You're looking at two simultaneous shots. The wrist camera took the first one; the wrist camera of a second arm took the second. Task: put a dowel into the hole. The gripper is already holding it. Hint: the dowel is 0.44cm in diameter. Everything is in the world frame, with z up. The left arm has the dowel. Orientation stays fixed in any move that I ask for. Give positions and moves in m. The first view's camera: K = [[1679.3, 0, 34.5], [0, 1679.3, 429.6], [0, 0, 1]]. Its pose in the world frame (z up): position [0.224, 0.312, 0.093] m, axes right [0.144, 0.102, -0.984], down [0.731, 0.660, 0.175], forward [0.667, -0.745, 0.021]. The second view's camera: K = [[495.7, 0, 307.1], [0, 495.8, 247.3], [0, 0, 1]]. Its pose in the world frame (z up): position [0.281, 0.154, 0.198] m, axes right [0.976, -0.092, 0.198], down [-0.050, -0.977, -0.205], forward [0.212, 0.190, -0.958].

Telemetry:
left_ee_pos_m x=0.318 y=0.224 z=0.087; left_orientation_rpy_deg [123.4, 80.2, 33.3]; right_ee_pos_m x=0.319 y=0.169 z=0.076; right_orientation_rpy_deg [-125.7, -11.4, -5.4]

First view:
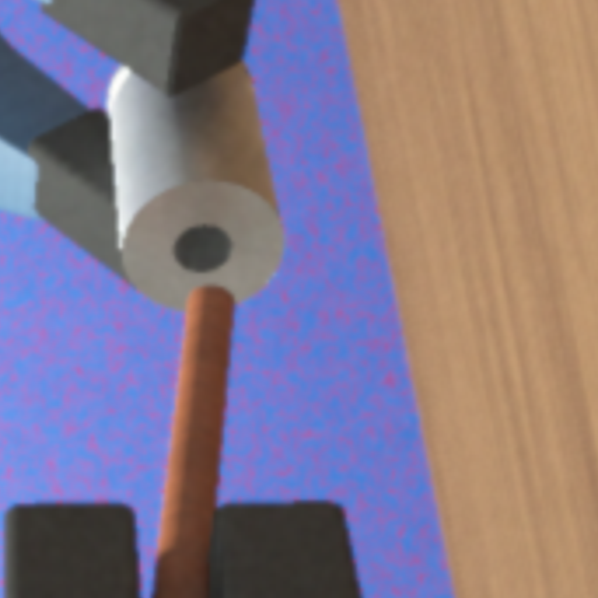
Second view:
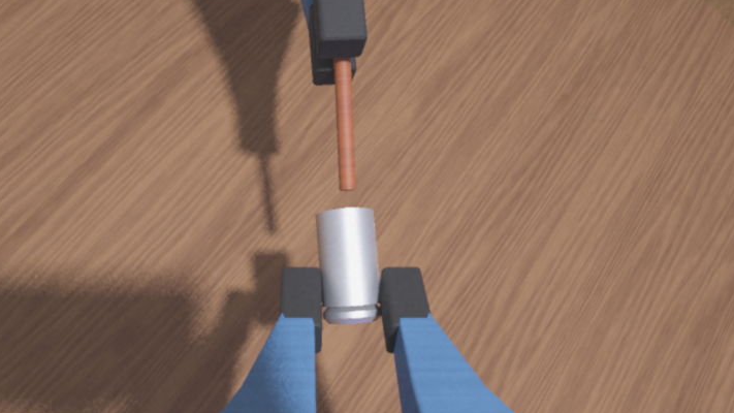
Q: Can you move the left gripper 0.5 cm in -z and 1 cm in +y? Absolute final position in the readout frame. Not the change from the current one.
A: x=0.318 y=0.234 z=0.082
